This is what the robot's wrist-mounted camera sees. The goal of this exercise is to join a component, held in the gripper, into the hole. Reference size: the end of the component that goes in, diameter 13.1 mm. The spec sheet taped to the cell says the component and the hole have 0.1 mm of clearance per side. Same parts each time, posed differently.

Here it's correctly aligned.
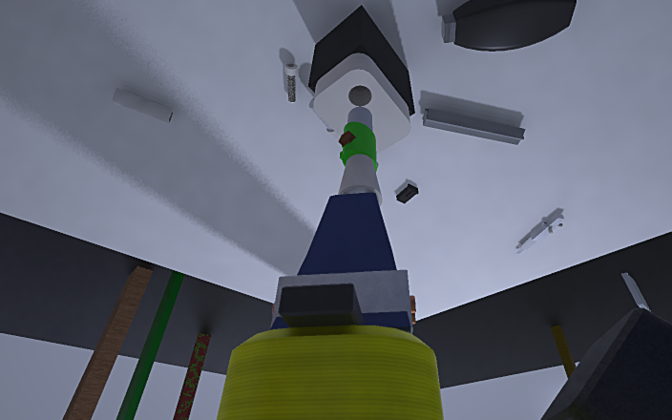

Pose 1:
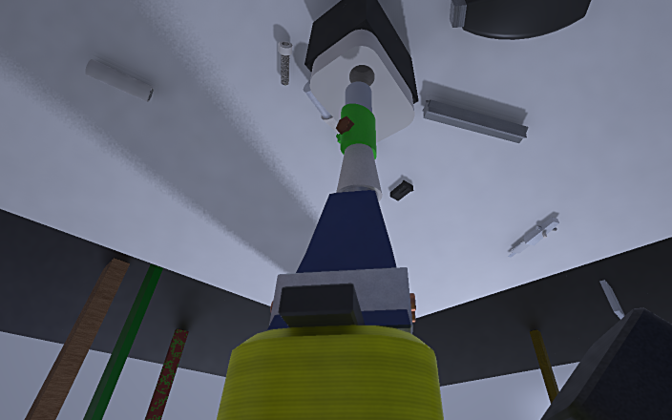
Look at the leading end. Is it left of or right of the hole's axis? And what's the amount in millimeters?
Left, 1.7 mm
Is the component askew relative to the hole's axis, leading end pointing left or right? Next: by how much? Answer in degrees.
Left, 1 deg
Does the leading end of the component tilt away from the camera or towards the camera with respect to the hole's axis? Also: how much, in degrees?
Towards, 13 deg
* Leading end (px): [358, 91]

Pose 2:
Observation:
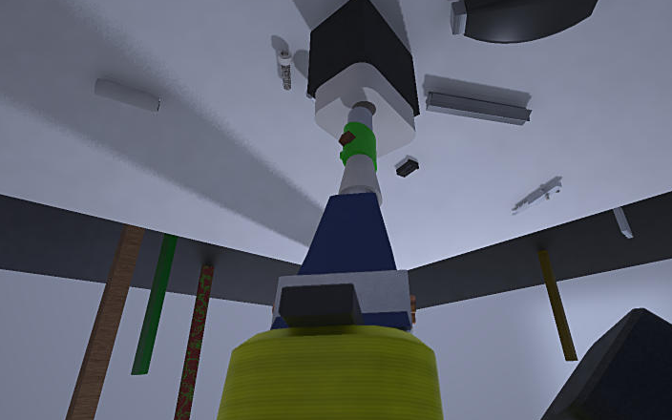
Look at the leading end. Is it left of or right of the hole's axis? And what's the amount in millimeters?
Left, 2.2 mm
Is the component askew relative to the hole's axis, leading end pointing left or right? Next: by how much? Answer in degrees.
Right, 1 deg
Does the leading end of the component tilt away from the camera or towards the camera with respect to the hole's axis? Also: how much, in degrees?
Away, 12 deg
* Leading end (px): [360, 116]

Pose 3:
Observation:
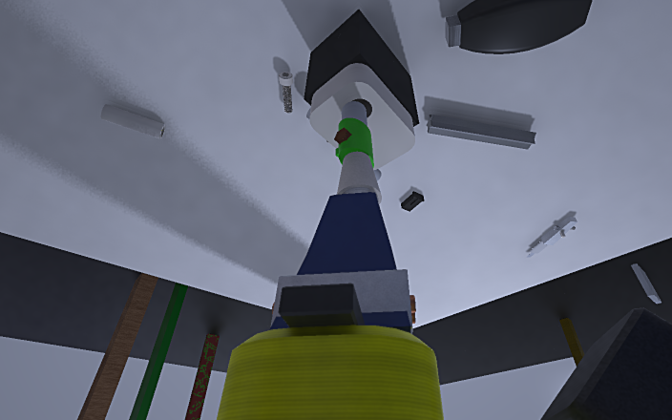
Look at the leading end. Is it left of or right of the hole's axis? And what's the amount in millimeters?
Left, 3.1 mm
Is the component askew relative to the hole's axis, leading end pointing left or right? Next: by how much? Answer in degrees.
Left, 2 deg
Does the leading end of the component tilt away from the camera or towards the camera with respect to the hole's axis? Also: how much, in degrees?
Towards, 2 deg
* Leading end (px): [353, 111]

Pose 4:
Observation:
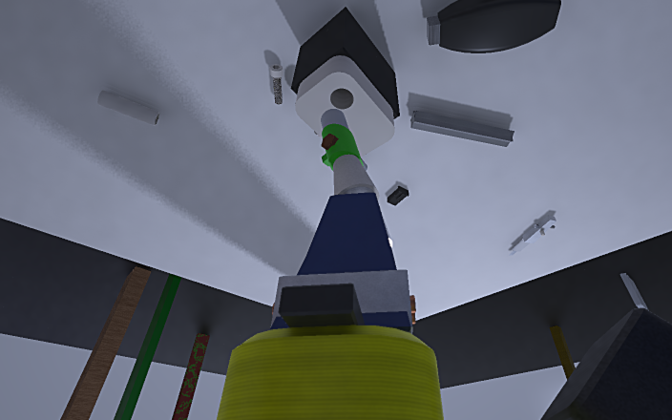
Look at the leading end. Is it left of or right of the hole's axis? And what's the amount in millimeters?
Left, 4.3 mm
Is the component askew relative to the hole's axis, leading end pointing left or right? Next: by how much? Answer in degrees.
Left, 13 deg
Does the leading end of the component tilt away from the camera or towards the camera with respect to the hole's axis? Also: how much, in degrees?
Away, 2 deg
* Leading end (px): [332, 118]

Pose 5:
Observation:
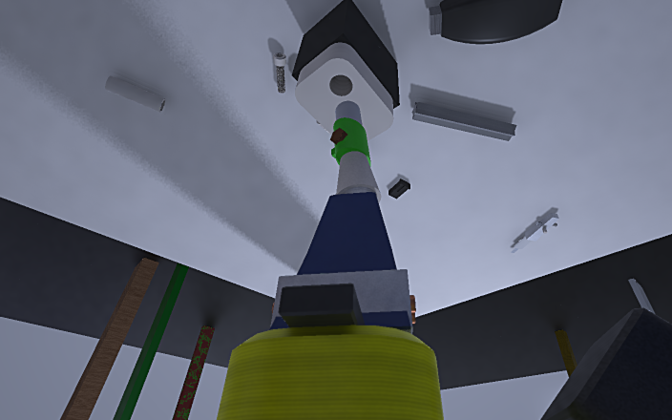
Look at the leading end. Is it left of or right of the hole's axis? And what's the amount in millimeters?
Right, 5.0 mm
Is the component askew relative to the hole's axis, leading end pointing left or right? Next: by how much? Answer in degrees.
Left, 8 deg
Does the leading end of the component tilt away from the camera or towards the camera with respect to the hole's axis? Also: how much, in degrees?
Towards, 2 deg
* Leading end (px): [347, 110]

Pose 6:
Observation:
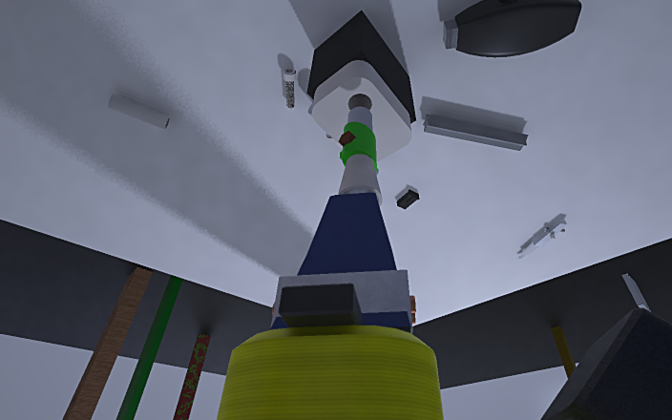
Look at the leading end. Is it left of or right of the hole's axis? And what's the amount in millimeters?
0.0 mm
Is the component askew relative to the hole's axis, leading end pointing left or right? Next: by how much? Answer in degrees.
0 deg
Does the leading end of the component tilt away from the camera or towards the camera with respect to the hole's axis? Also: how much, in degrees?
0 deg
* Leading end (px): [360, 116]
